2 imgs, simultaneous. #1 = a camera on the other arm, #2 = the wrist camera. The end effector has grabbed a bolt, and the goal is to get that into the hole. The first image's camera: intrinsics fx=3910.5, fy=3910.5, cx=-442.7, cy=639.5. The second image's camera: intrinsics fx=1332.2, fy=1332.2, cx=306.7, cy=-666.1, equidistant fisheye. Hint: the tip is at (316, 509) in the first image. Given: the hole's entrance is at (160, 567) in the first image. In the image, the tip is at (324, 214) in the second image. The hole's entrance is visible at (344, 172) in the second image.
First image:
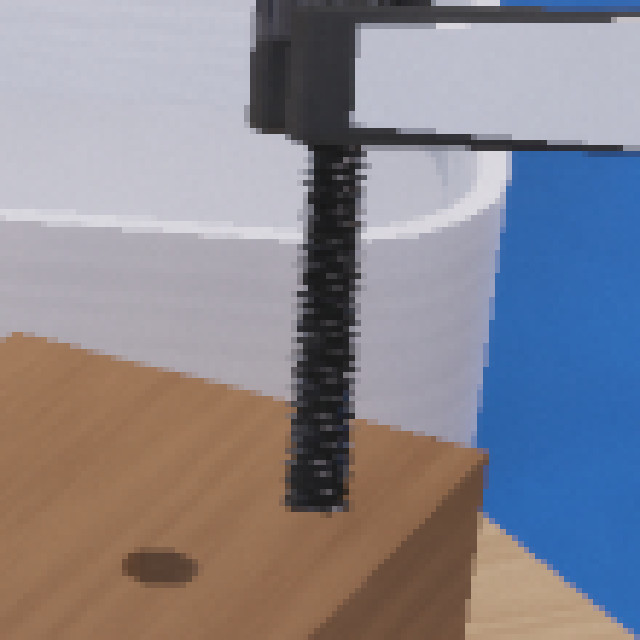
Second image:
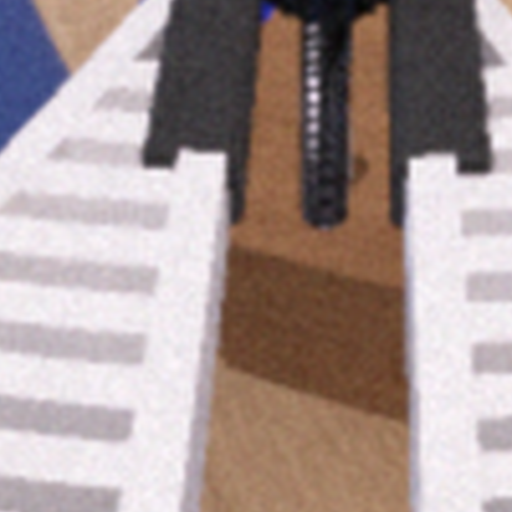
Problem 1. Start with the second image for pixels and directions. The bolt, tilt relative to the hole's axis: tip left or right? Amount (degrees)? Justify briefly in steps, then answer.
Tip at (324, 214)
20 mm back along its center line: (325, 83)
If it were straight, that would be at (253, 88)
The difference has a component of 66.0 px right
At about 10.56 px/mm, that's 66.0 / 10.56 = 6.2 mm
Its tail end leans asin(6.2 / 20) = 18° that way, so its tip points left
Final answer: Left, 18°
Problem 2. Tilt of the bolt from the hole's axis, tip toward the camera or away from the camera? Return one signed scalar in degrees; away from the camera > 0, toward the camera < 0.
8
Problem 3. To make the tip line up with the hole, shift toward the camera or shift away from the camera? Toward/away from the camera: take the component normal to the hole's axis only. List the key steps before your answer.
The second image: tip at (324, 214), hole at (344, 172)
The first image: tip at (316, 509), hole at (160, 567)
Let g be the gap along the axis, d the offset away from the second image's camera, and s the offset to the right in the second image
s ≈ -4.0 mm
In the second image it looks -3.2 mm out along the axis: 0.72 g + 0.69 d + 0.01 s = -3.2
In the first image it looks 5.0 mm out along the axis: 0.88 g - 0.23 d + 0.41 s = 5.0
Solving: g = 5.0 mm, d = -9.8 mm
Final answer: Away
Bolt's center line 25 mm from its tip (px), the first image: (336, 152)
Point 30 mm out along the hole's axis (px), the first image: (193, 177)
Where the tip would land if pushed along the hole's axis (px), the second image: (340, 242)
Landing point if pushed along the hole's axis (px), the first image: (309, 571)
